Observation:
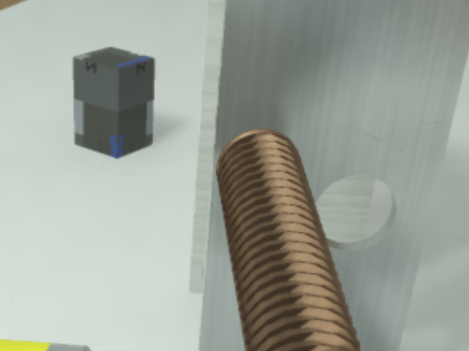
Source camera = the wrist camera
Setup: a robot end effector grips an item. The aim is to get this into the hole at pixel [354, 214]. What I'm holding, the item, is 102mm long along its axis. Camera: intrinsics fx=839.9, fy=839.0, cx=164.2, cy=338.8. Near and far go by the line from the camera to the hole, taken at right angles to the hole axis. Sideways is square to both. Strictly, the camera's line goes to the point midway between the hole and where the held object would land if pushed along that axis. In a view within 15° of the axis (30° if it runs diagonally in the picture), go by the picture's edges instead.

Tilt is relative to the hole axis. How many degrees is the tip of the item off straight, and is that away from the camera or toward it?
9°, toward the camera
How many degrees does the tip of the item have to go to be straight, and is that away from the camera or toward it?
9°, away from the camera
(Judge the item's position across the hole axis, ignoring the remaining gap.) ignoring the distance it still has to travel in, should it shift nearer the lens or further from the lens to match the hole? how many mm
further from the lens, 27 mm
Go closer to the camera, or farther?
Farther.
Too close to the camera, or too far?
Too close.
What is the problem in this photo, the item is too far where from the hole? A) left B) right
A
